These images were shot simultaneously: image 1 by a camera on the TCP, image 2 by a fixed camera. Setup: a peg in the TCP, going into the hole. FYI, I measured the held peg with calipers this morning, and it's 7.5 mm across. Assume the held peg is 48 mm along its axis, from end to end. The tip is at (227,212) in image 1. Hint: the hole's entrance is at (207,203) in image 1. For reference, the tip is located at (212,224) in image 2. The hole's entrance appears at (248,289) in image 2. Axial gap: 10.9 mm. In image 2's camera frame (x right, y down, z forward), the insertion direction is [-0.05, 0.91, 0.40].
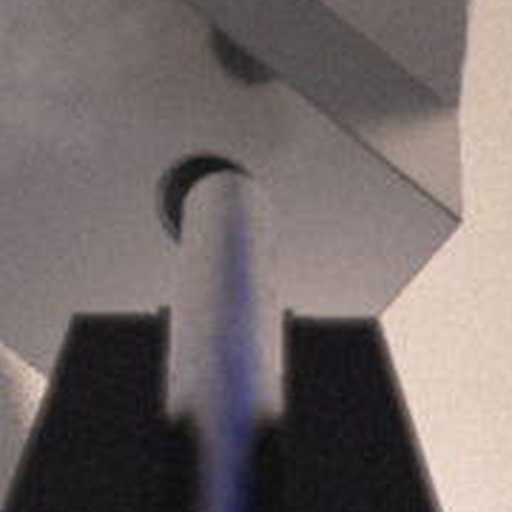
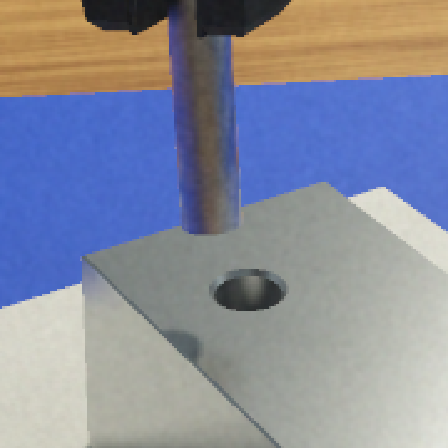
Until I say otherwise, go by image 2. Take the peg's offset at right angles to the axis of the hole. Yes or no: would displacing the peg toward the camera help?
No
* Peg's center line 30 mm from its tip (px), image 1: (223,463)
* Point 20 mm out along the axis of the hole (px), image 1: (170,303)
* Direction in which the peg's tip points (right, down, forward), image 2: [0.03, 0.97, 0.23]
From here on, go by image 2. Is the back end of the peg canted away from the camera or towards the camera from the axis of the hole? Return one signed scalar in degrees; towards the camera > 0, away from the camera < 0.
-11
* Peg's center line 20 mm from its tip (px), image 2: (202,66)
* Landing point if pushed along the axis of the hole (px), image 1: (243,164)
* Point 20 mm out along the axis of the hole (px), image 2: (249,149)
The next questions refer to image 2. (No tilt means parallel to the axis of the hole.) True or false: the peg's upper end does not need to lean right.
false
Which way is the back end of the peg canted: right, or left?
It's canted left.
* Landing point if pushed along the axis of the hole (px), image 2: (212,300)
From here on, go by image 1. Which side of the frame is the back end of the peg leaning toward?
Right
